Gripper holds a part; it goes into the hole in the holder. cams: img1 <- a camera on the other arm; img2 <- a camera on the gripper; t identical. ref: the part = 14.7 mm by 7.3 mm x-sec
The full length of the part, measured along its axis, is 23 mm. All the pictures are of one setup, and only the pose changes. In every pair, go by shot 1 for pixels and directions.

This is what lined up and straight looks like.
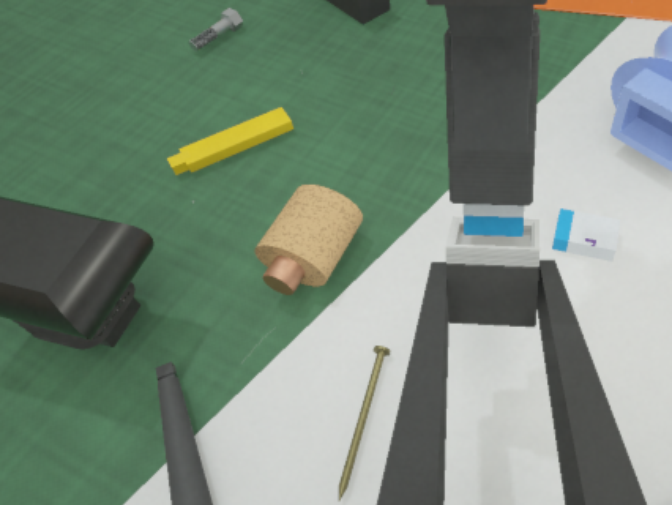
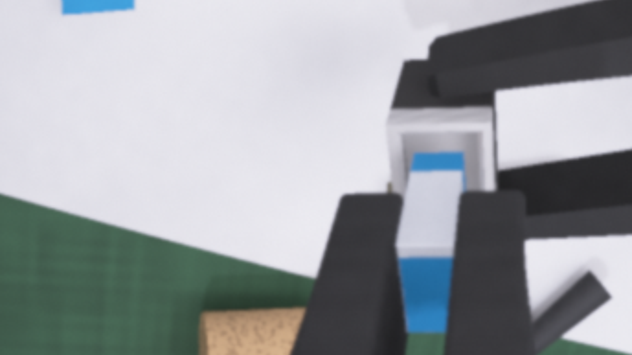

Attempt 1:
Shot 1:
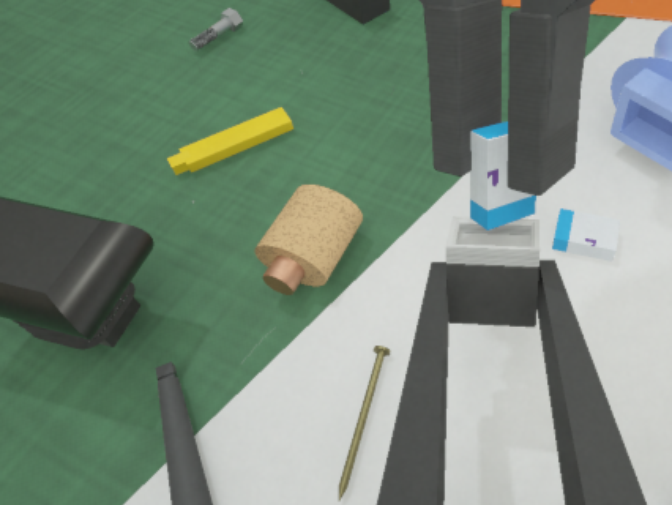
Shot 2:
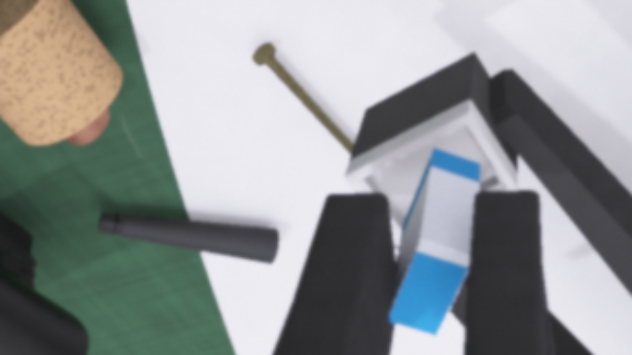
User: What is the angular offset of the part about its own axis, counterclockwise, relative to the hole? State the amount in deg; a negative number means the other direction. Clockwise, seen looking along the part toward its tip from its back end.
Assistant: 39
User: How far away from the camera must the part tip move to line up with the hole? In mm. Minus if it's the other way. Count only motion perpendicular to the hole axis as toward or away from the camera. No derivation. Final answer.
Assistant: 0.1
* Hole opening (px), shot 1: (494, 232)
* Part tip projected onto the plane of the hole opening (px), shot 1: (502, 232)
